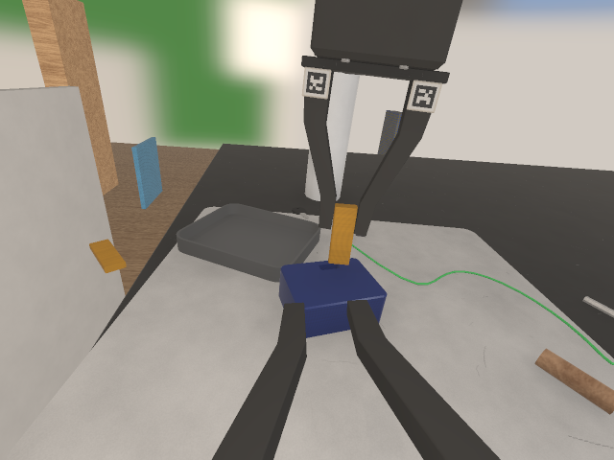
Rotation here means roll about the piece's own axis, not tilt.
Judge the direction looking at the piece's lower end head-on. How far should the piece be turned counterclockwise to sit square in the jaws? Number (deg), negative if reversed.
6
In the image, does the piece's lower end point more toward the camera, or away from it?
away
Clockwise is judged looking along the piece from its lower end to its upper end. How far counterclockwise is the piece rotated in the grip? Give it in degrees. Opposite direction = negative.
-6
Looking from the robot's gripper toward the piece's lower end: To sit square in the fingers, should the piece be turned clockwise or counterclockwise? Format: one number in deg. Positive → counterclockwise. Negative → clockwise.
-6
